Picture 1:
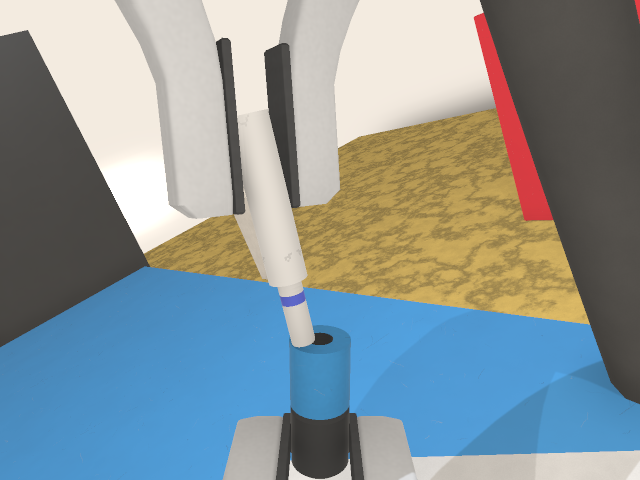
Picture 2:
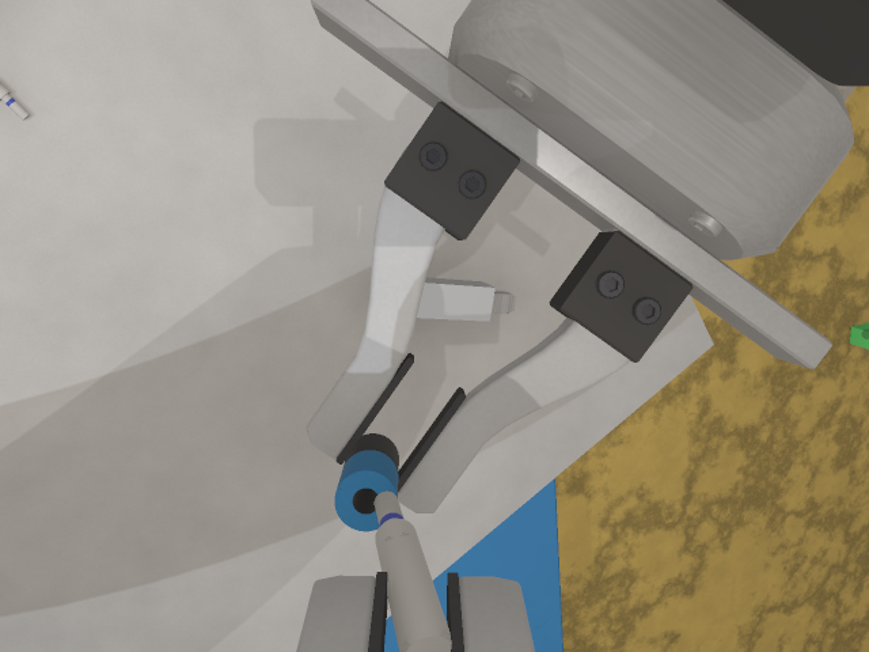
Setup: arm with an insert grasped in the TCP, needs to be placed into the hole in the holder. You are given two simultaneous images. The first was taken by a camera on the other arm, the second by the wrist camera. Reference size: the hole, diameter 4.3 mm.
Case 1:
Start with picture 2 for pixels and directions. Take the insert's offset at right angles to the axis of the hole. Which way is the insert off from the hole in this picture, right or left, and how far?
Right, 3.1 mm
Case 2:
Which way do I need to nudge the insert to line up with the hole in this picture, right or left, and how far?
Left, 3.1 mm
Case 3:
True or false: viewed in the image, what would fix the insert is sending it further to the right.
False
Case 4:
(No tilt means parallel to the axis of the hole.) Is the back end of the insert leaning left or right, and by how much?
Right, 10.3°
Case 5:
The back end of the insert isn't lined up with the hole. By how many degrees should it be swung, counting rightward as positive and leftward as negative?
-10.3°
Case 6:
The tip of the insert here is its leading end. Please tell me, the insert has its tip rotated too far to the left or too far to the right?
Too far to the left.
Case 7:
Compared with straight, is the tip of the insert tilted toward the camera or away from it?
The tip is tilted 7.1° toward the camera.
